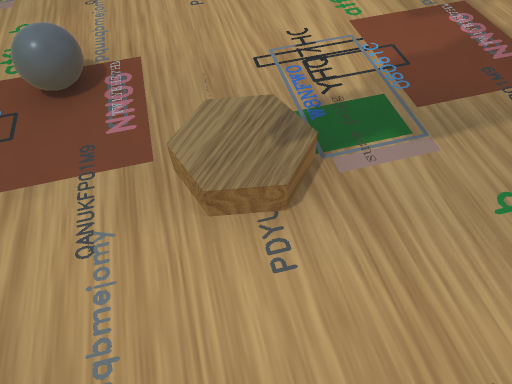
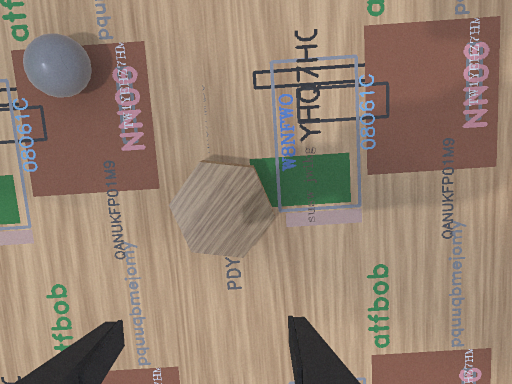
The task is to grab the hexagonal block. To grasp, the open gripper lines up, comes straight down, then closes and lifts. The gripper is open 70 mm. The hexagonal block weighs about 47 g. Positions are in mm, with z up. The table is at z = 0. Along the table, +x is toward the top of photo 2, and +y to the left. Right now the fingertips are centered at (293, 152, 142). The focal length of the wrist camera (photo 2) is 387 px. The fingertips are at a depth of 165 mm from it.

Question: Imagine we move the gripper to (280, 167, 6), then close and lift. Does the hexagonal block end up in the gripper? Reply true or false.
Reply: false

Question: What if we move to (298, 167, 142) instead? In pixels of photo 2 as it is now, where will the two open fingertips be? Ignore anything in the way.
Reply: (86, 322) and (251, 318)

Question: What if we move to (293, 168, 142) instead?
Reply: (85, 332) and (249, 328)

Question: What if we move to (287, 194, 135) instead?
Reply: (35, 338) and (191, 334)
